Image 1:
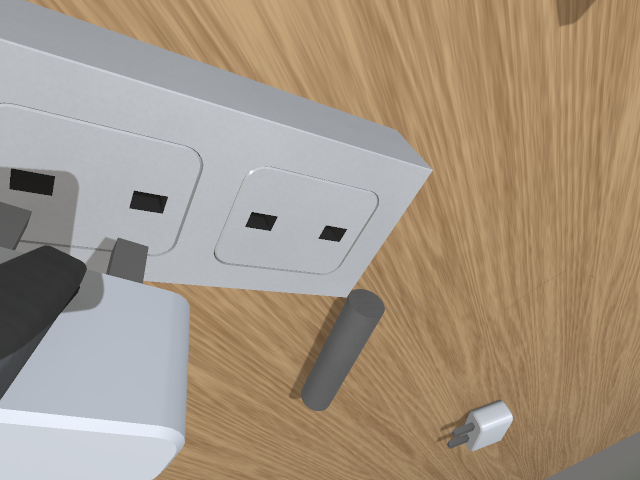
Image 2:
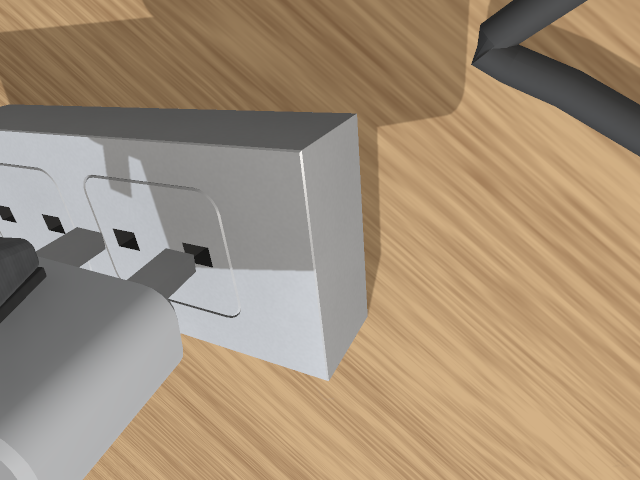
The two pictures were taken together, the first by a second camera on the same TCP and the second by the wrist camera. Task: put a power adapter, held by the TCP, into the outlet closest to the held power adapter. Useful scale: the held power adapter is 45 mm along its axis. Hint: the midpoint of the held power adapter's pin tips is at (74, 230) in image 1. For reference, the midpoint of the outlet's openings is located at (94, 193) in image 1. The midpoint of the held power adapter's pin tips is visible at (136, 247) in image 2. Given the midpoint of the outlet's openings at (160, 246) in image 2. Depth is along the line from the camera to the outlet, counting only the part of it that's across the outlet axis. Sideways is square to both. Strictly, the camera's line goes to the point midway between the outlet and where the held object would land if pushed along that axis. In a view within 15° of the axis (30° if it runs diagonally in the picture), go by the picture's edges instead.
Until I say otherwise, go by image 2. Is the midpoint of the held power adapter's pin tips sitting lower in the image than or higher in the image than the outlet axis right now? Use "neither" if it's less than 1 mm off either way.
higher
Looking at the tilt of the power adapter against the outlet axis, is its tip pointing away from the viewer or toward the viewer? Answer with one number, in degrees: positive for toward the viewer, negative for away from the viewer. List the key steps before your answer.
Tip at (136, 247)
20 mm back along its center line: (55, 307)
If it were straight, that would be at (45, 305)
The difference has a component of 5.5 px toward the viewer
At about 2.36 px/mm, that's 5.5 / 2.36 = 2.3 mm
Its back end leans asin(2.3 / 20) = 7° that way, so its tip points away from the viewer
Answer: -7
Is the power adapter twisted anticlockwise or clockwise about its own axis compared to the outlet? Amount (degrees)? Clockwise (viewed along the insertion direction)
clockwise, 7°
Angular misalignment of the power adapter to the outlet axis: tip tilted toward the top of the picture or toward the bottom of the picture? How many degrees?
up, 3°
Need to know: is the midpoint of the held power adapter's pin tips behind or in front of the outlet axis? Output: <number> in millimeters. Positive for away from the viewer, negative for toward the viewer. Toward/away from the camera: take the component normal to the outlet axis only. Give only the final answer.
-4.5
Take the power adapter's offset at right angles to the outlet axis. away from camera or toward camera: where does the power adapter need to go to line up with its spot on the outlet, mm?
away from camera, 4.5 mm
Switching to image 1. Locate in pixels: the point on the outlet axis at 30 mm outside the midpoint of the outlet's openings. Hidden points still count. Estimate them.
(85, 299)
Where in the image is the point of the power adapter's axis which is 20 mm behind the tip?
(47, 304)
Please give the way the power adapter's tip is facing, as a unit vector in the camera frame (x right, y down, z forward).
[-0.20, -0.63, 0.75]
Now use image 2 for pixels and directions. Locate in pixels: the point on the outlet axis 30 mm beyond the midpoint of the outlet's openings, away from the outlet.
(33, 331)
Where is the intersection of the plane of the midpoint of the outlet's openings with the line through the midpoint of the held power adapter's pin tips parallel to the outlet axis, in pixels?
(162, 230)
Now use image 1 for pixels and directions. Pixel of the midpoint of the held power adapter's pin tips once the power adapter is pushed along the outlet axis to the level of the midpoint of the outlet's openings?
(77, 208)
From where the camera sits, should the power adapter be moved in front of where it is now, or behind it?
in front
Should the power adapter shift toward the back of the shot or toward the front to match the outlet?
Toward the front
